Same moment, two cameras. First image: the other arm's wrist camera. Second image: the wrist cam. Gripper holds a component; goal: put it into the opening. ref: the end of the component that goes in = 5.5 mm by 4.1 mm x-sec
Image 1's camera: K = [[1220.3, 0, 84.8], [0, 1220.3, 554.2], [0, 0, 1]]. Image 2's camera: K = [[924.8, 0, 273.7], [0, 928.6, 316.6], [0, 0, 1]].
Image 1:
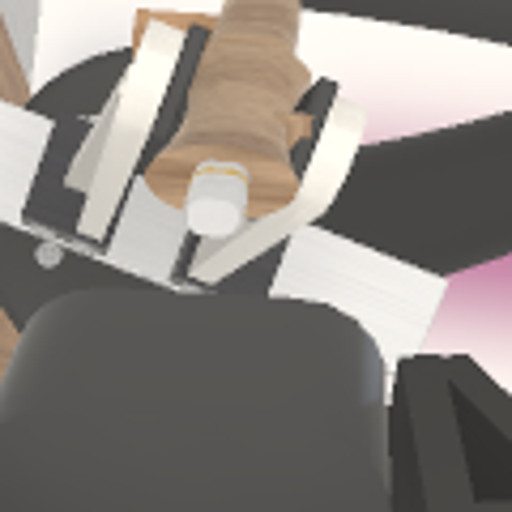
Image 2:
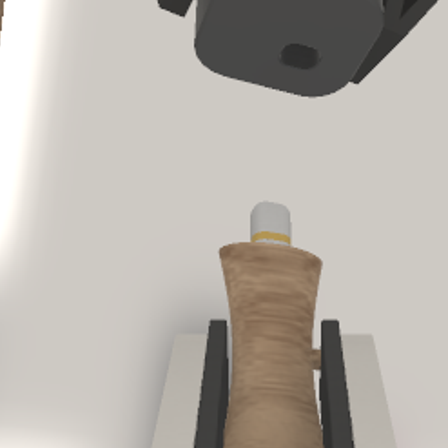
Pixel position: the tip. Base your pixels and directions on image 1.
x=212, y=217
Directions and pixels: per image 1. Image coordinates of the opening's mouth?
x=242, y=400
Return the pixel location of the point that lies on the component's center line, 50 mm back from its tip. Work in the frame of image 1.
x=255, y=45
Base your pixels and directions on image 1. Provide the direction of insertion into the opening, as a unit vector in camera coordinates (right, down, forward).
[-0.17, 0.63, -0.76]
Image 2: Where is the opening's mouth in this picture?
x=299, y=57
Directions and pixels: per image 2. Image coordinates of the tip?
x=270, y=209
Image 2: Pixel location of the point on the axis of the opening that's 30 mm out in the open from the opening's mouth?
x=302, y=215
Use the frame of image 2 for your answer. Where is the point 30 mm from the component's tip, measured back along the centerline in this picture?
x=273, y=407
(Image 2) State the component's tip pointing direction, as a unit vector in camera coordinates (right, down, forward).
[-0.02, -0.88, 0.47]
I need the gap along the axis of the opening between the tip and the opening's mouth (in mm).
29.8 mm
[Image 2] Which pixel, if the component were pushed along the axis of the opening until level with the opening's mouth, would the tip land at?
x=270, y=51
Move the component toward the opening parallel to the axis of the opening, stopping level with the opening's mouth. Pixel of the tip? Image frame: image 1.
x=176, y=391
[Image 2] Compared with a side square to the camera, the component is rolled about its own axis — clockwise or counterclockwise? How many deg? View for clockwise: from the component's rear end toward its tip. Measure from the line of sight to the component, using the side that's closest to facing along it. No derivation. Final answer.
Clockwise, 18°
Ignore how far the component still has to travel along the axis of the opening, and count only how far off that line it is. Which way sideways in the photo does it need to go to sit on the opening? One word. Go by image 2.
right
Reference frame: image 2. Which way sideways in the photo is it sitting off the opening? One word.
left
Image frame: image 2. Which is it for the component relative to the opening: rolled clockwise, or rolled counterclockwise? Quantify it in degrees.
Counterclockwise, 3°
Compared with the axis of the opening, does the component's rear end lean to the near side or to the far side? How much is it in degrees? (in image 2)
0°
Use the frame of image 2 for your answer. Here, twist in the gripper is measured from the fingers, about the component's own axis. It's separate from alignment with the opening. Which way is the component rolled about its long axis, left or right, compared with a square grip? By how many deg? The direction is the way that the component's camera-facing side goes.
Right, 18°
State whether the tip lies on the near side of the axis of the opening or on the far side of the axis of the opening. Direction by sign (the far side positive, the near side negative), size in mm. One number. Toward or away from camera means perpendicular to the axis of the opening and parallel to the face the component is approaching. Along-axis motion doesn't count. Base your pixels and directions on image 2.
-1.3
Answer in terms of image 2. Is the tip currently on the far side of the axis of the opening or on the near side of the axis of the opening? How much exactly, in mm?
Near side, 1.3 mm
